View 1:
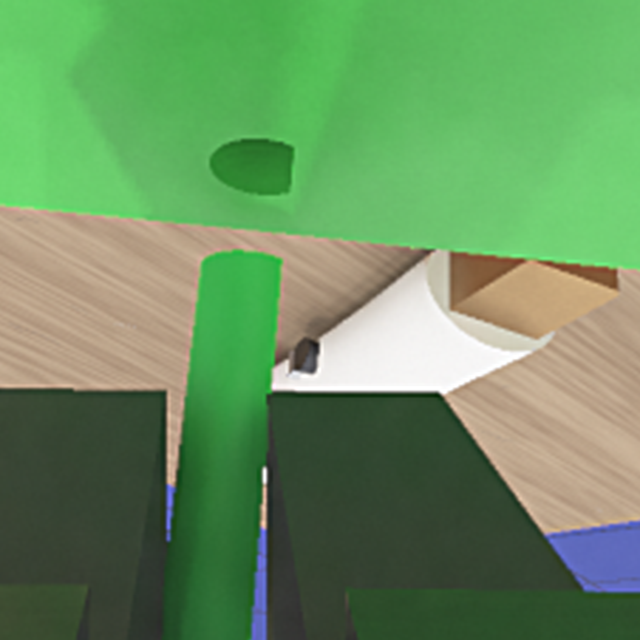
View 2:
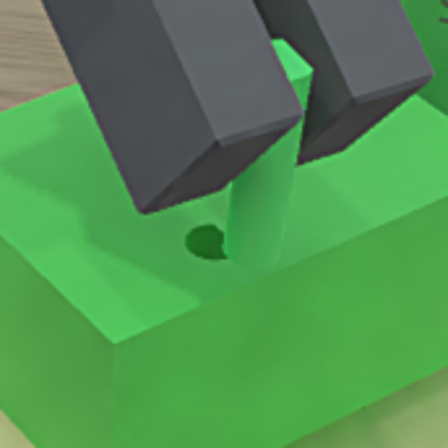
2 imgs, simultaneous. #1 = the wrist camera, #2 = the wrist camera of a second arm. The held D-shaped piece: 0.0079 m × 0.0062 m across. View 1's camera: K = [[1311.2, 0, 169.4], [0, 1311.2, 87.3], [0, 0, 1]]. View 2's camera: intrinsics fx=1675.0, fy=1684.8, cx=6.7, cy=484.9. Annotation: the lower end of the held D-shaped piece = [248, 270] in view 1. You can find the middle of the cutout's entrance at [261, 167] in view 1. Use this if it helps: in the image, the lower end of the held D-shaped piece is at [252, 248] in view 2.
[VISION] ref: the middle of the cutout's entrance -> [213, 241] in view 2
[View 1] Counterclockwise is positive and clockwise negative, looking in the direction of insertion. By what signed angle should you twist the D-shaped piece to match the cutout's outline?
+7°

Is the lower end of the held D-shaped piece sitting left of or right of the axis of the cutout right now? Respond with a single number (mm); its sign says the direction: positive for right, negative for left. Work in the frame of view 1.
0

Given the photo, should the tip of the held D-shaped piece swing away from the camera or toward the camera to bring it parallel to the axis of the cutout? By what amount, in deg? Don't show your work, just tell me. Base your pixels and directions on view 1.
Away, 4°

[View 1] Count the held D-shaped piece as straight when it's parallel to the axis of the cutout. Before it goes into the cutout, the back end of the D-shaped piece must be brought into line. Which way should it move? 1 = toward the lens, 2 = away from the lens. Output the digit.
1

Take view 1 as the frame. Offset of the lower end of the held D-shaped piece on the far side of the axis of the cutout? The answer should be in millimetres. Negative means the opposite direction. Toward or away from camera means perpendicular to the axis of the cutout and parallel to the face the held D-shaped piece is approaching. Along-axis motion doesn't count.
+9
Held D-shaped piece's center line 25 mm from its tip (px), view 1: [217, 591]
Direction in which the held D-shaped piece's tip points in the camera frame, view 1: [0.12, -0.85, 0.51]
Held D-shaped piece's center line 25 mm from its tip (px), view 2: [276, 92]
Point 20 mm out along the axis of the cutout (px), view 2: [222, 118]
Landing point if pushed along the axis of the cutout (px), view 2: [250, 275]
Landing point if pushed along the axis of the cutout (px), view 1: [253, 222]
